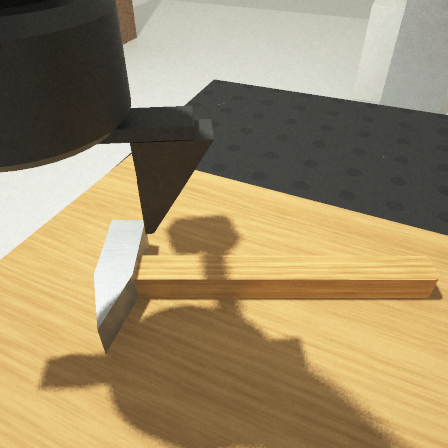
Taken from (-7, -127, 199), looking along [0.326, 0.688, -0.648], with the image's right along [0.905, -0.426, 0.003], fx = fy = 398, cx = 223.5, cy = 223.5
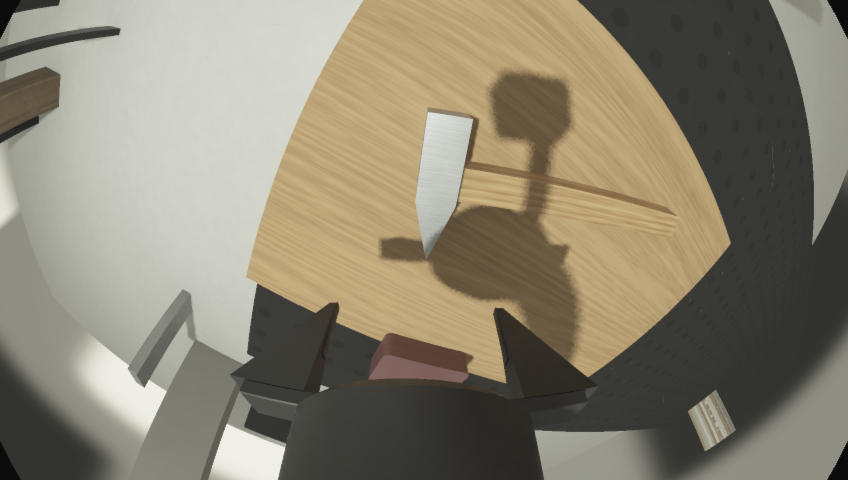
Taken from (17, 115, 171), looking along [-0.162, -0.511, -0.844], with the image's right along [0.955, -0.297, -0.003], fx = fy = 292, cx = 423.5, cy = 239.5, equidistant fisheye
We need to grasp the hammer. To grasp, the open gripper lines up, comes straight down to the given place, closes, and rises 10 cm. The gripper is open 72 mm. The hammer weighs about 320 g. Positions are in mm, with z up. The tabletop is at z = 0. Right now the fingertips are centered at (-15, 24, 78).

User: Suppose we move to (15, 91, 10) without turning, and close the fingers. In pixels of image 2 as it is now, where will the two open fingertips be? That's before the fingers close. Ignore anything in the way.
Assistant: (367, 115) and (499, 121)

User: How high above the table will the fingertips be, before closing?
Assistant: 10 mm

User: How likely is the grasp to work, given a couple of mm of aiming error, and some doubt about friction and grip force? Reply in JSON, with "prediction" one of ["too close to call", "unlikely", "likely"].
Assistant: {"prediction": "likely"}
